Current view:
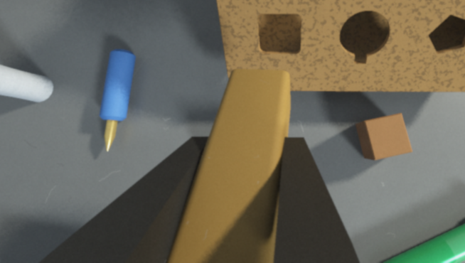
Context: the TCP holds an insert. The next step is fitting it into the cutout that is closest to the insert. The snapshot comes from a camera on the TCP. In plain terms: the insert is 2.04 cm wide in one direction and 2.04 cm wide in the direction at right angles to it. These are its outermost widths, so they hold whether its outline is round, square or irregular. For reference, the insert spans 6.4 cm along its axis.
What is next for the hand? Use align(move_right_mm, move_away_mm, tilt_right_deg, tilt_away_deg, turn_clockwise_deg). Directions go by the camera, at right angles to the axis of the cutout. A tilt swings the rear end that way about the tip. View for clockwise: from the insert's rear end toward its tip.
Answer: align(3.9, -3.4, 2, -9, 1)

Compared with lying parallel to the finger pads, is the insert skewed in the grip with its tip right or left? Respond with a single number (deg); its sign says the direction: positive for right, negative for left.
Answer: 3

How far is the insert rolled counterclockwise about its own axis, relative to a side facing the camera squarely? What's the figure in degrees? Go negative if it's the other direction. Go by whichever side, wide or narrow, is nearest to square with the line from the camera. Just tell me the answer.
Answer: 13

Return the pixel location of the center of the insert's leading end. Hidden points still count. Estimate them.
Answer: x=262, y=89

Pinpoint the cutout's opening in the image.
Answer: x=279, y=34

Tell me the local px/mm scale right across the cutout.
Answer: 2.1

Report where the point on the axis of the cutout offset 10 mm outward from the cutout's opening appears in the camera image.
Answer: x=278, y=43

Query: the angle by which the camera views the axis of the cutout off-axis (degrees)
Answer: 24°

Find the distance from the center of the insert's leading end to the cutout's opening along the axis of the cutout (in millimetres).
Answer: 42.8 mm

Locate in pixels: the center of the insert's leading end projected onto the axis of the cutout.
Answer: x=274, y=83

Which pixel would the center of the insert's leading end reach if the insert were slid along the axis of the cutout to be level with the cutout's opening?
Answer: x=270, y=40
